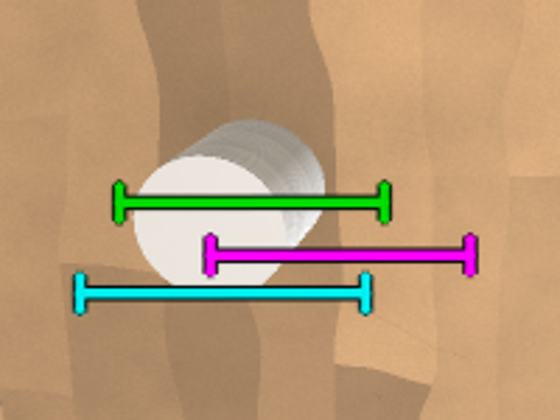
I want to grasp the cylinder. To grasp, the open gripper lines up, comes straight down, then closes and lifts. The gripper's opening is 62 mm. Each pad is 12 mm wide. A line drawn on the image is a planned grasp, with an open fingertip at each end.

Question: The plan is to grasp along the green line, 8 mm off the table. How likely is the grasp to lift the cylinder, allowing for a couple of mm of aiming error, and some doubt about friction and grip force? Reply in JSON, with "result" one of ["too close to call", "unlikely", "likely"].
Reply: {"result": "likely"}
